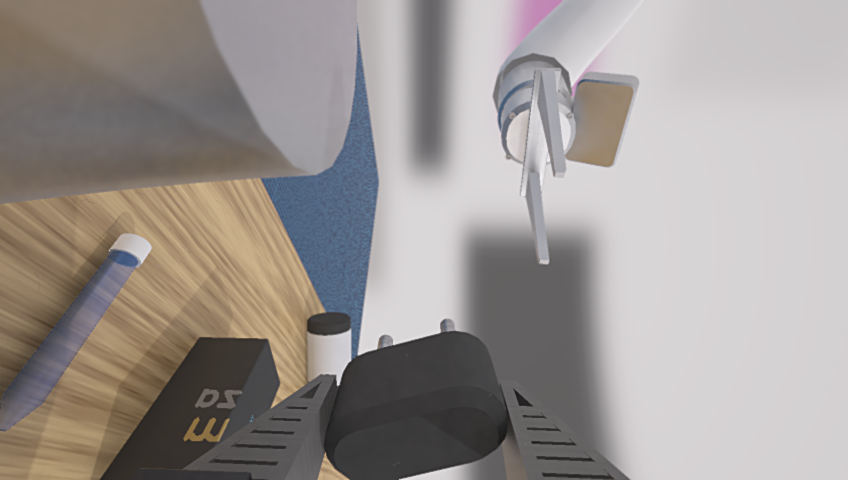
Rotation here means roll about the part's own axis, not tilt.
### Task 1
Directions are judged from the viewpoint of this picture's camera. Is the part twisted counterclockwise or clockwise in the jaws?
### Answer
counterclockwise
